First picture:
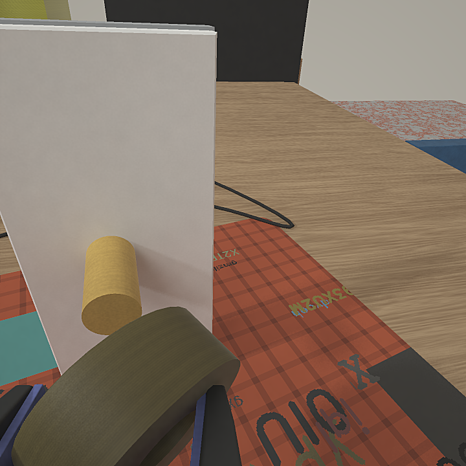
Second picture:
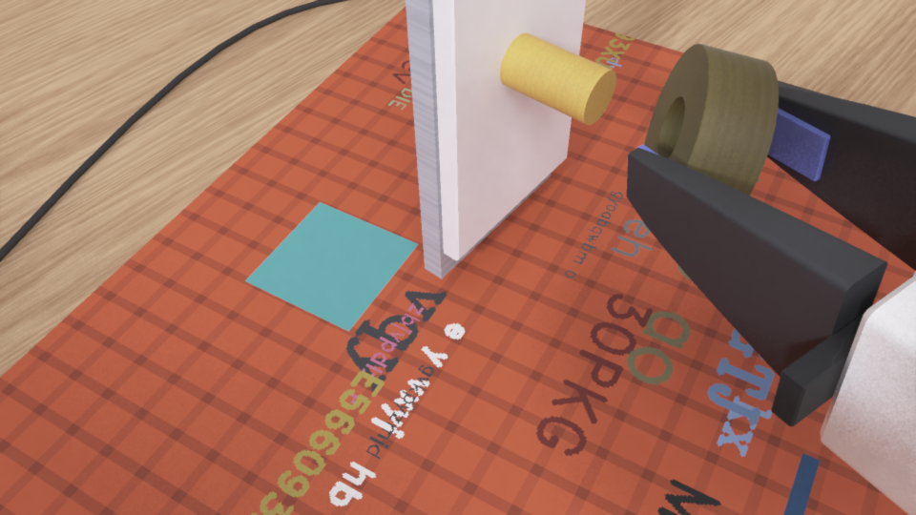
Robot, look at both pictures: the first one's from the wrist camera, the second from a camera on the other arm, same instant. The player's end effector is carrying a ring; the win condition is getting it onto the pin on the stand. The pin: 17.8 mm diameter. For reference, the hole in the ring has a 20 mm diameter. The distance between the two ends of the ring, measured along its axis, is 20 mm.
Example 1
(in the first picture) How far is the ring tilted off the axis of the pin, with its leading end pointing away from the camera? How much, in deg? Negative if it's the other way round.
-10
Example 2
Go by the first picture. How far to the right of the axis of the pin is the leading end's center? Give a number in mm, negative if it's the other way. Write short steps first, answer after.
Leading end at [118, 383], pin at [112, 315]
Gap along the axis ≈ 23.8 mm
Pushed straight on, it lands at [115, 316]
Its miss has a component of 3.3 px to the right
Scale that way ≈ 3.41 px/mm
Offset = 3.3 / 3.41 = 1.0 mm
=> 1.0
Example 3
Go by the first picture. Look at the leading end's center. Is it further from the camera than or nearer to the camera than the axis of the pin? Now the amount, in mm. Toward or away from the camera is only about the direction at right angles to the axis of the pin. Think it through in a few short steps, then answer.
The first picture: leading end at [118, 383], pin at [112, 315]
The second picture: leading end at [670, 130], pin at [600, 98]
Let g be the gap along the axis, d the offset away from the first picture's camera, and s the offset to the right in the first picture
s ≈ 1.0 mm
In the first picture it looks 17.3 mm out along the axis: 0.71 g + 0.7 d = 17.3
In the second picture it looks 0.0 mm across the axis (down is positive): 0.83 d - 0.56 s = 0.0
Solving: g = 23.7 mm, d = 0.7 mm
=> further, 0.7 mm
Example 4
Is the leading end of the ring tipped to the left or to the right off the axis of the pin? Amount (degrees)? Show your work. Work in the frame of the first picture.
Leading end at [118, 383]
10 mm back along its center line: [142, 413]
If it were straight, that would be at [119, 421]
The difference has a component of 23.5 px to the right
At about 4.41 px/mm, that's 23.5 / 4.41 = 5.3 mm
Its rear end leans asin(5.3 / 10) = 32° that way, so its leading end points to the left
=> left, 32°
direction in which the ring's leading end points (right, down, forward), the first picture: [-0.72, -0.56, 0.40]
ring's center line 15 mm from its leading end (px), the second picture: [719, 142]
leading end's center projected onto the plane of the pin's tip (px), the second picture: [601, 98]
